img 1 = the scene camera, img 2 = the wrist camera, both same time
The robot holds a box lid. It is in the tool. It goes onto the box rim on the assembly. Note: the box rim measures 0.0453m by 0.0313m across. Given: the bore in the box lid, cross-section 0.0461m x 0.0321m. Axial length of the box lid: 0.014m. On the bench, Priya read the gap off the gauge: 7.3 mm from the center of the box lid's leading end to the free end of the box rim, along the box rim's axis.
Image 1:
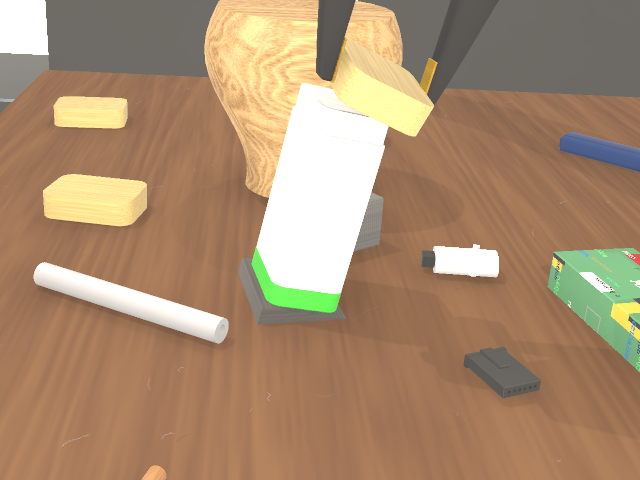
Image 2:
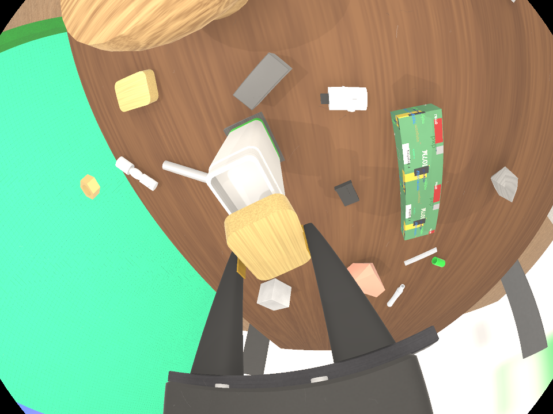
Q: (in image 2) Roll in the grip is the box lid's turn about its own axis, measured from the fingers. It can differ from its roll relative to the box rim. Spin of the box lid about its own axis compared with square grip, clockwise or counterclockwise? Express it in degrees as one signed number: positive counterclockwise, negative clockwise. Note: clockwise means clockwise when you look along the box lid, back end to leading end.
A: -4.8
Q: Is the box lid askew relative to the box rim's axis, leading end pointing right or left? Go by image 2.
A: Left
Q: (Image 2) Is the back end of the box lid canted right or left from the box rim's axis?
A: Right
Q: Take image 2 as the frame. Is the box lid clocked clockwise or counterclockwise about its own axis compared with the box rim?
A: Clockwise
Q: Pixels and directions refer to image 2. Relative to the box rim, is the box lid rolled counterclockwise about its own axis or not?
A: No
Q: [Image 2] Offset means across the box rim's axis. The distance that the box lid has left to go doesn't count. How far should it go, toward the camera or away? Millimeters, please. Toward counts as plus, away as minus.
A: +19.9 mm
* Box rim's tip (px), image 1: (344, 101)
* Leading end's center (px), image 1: (367, 99)
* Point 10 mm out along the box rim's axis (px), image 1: (350, 79)
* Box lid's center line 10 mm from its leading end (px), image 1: (380, 78)
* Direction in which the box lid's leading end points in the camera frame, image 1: [-0.48, 0.80, 0.36]
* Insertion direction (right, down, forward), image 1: [-0.26, 0.91, 0.33]
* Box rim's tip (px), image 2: (247, 198)
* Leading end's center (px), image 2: (268, 233)
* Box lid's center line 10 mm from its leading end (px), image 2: (272, 246)
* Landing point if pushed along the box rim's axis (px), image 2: (267, 225)
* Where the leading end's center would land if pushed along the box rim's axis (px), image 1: (362, 116)
